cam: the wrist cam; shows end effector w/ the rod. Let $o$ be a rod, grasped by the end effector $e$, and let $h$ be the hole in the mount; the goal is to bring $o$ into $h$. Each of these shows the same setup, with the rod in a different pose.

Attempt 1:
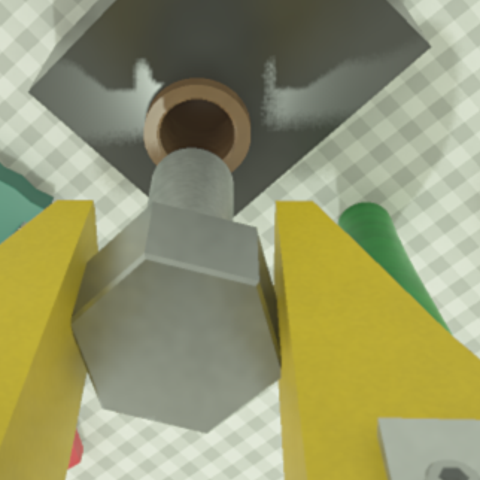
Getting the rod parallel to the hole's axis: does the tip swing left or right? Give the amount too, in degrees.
0°

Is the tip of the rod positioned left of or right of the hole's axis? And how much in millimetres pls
0 mm

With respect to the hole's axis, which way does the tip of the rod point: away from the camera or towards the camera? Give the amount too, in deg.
0°

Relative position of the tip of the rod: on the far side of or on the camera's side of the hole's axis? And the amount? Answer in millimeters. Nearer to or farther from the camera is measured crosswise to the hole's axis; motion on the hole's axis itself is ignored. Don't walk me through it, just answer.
0 mm

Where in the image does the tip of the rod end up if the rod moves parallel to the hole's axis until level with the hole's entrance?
x=197, y=135

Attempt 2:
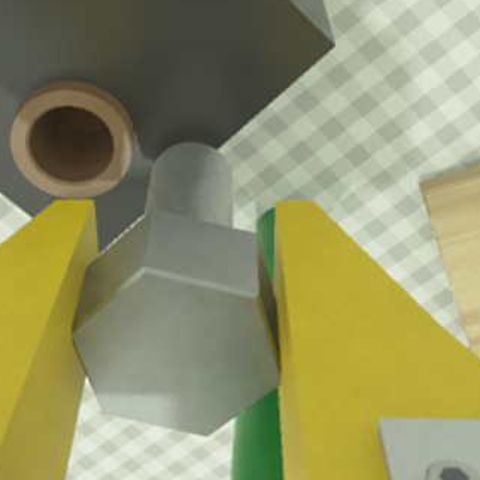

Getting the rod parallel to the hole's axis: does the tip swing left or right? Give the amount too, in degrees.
0°

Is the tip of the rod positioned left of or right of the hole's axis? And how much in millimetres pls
Right, 21 mm

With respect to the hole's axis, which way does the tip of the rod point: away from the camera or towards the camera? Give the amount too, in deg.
0°

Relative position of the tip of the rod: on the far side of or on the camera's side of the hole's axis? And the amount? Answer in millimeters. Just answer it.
Far side, 1 mm

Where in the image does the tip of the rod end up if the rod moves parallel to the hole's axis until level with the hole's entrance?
x=191, y=178

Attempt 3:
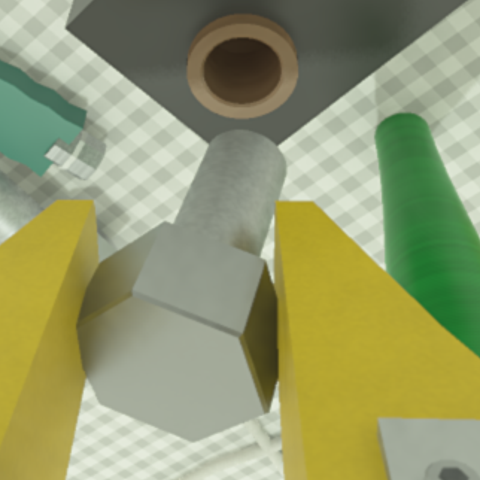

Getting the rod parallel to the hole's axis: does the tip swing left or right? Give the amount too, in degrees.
Left, 14°

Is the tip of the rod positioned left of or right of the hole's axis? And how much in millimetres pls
0 mm

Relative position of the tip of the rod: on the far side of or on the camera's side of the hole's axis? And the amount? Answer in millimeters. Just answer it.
Far side, 3 mm

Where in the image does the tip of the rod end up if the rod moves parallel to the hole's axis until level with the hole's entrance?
x=244, y=87

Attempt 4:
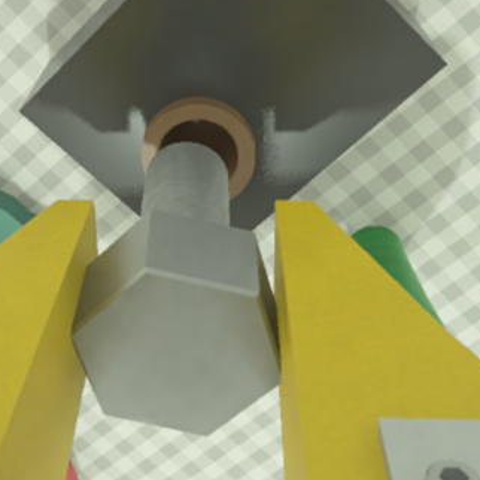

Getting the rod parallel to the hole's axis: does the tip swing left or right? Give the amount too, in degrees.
Right, 2°

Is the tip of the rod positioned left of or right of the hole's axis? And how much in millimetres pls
Left, 2 mm

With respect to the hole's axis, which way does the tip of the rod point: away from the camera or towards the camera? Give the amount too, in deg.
Towards, 4°

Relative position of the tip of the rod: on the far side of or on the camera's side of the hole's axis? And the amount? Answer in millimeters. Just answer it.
Camera's side, 1 mm

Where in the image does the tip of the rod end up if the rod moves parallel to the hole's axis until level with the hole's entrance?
x=189, y=152
